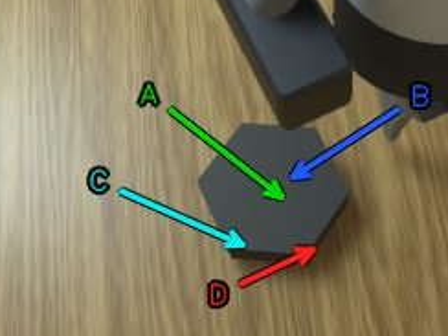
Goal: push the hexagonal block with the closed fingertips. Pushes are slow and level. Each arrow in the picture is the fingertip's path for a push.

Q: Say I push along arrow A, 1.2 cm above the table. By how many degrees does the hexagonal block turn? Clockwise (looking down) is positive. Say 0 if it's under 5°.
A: 0
